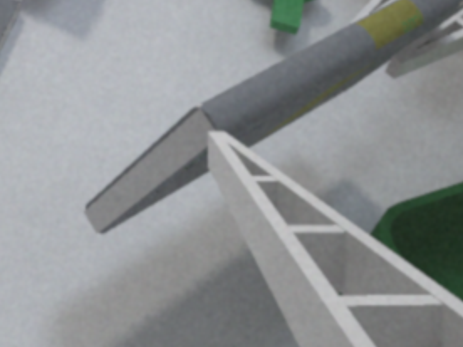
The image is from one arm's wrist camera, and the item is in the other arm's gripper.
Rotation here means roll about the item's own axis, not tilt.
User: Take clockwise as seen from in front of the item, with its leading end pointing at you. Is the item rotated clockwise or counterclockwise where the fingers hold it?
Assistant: clockwise
